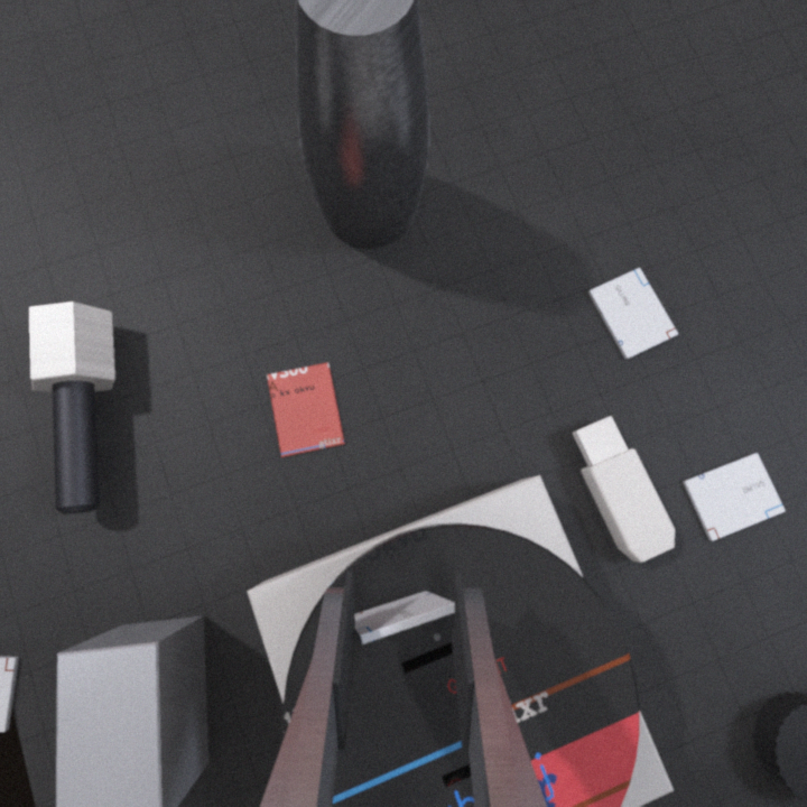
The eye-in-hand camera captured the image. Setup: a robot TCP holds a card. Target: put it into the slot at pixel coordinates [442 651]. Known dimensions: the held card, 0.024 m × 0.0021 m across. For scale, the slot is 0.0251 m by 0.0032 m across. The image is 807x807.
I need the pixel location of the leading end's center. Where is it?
(387, 607)
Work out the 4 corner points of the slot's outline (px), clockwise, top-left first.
(400, 663), (480, 629), (484, 640), (404, 674)
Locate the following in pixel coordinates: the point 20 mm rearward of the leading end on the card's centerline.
(400, 616)
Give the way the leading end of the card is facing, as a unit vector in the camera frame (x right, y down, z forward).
[-0.19, 0.23, 0.96]
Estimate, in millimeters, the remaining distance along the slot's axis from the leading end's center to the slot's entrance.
Can't tell exactly when looking along the axis: probably 0 to 16 mm. A look from the side would help.
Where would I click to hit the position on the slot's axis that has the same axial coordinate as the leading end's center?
(443, 654)
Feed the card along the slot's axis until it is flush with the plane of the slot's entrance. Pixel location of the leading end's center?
(387, 605)
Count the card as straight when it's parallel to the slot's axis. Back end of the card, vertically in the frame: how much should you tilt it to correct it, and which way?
3°, down
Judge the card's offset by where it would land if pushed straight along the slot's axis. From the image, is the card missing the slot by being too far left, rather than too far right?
Yes
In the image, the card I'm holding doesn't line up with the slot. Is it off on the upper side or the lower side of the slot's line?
upper
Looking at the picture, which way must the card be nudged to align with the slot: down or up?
Down
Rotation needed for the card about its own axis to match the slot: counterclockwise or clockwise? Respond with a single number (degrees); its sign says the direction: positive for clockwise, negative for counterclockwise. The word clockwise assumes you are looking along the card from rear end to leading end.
-5
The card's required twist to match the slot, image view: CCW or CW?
CCW
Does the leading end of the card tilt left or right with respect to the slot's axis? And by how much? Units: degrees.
9° left
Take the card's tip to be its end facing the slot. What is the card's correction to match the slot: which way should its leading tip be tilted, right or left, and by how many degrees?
Right, 9 degrees
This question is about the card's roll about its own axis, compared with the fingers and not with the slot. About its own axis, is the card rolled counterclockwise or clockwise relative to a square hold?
Counterclockwise
